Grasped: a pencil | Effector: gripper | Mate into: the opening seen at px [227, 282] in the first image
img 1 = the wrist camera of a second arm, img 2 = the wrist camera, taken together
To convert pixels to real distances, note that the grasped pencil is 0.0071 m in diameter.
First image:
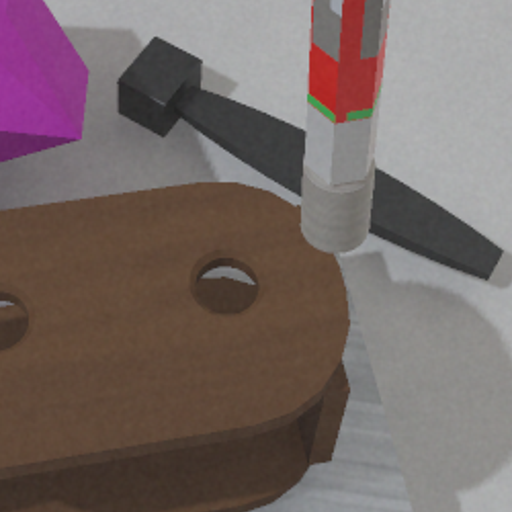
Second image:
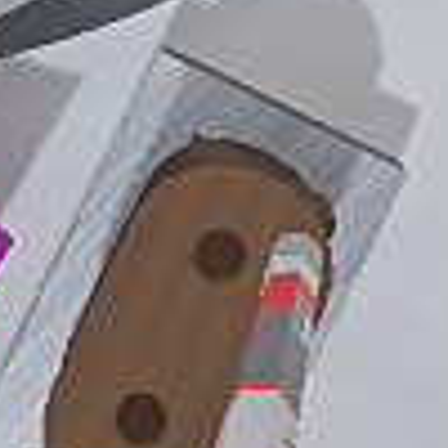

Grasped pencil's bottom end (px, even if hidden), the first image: (334, 230)
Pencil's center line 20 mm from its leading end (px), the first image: (343, 106)
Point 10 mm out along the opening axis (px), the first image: (231, 239)
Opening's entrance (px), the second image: (220, 256)
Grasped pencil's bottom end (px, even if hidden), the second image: (296, 257)
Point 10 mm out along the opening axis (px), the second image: (220, 271)
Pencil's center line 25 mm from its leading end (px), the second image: (286, 304)
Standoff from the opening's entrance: 22 mm
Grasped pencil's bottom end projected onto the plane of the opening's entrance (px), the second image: (289, 224)
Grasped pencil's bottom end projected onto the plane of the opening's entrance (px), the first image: (314, 326)

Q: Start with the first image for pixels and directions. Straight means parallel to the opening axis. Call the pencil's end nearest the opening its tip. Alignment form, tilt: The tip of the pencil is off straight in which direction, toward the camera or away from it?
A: The tip is off straight by 4° toward the camera.

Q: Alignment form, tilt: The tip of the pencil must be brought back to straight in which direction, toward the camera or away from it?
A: The tip must be brought back 4° away from the camera.

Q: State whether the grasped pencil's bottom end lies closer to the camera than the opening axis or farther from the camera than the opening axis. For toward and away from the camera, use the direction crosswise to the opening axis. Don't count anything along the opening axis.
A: Closer

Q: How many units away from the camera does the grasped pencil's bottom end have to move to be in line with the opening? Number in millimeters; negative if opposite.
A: 4

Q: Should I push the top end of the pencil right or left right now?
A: Right

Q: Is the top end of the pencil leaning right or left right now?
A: Left

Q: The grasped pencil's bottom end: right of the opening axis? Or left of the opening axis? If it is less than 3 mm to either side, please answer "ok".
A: Right

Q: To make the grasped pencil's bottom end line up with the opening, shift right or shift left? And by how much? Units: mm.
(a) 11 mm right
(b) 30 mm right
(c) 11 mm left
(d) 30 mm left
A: c
